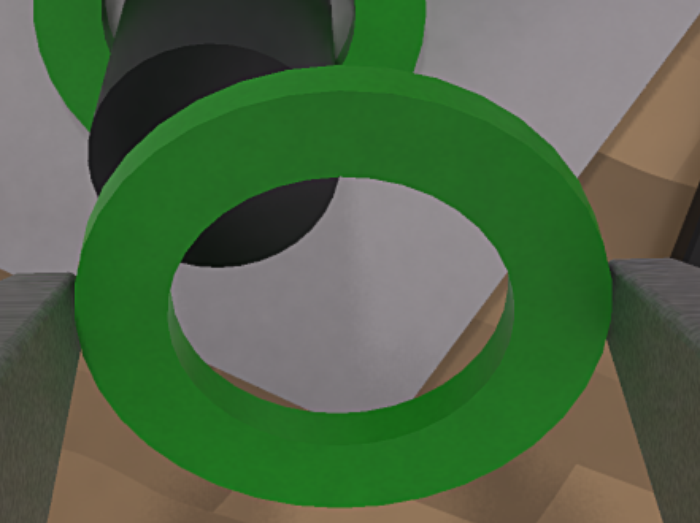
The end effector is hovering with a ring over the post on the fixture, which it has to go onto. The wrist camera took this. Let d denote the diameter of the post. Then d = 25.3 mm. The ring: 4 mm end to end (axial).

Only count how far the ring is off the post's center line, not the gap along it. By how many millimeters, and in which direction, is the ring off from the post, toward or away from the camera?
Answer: 5.7 mm away from the camera
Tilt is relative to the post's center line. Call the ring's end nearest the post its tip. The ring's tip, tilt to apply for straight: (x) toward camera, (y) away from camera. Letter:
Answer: y
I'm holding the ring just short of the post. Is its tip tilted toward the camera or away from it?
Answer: Toward the camera.
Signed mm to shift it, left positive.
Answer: 12.2 mm
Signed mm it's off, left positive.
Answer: -12.2 mm
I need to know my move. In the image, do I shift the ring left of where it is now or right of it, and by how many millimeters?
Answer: Left of it, 12.2 mm
